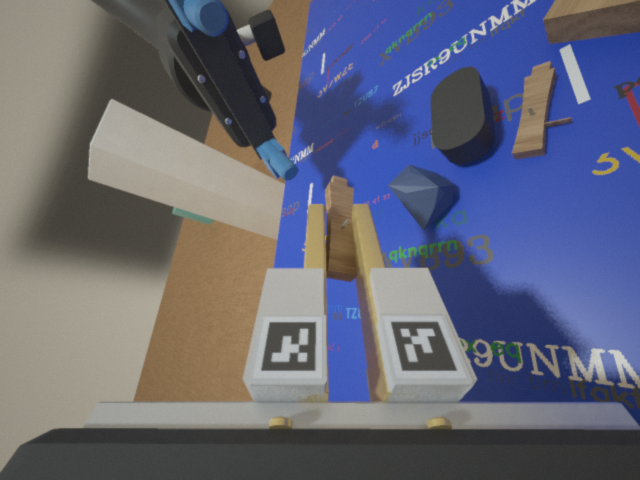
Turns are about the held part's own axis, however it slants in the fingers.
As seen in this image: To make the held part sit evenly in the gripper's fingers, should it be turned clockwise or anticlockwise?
Anticlockwise
